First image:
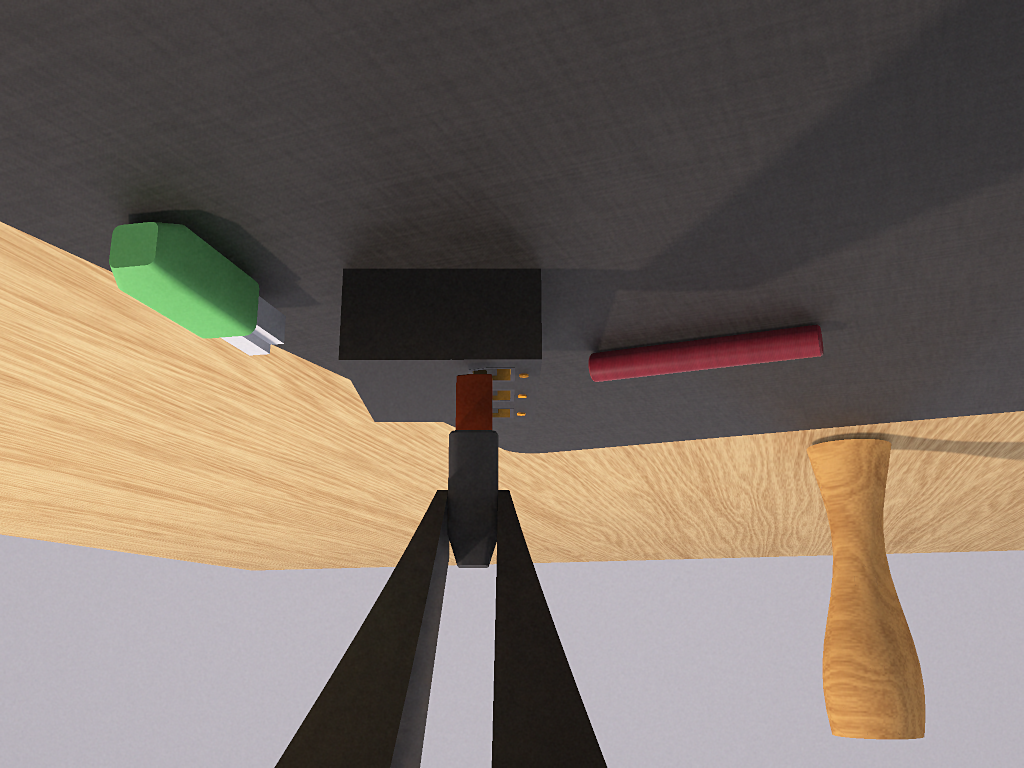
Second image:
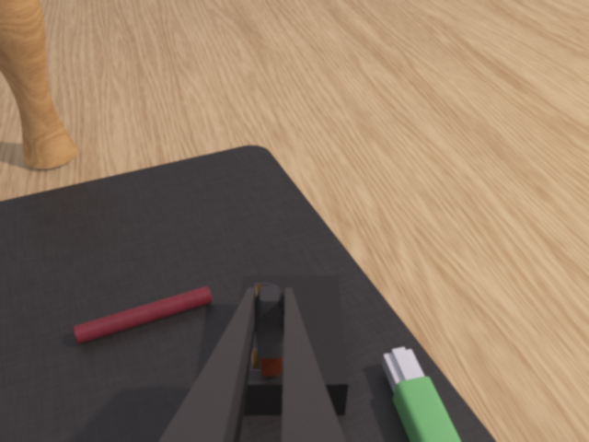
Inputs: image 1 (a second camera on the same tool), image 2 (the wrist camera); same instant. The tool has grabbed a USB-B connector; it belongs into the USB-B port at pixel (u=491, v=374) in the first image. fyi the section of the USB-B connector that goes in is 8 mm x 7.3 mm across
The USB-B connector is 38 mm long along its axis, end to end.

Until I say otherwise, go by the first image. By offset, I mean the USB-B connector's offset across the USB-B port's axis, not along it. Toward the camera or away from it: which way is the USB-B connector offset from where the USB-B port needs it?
Toward
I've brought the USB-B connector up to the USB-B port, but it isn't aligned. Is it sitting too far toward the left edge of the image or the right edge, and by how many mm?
The left edge, 3.6 mm
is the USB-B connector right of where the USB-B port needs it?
no
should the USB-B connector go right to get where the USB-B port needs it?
yes
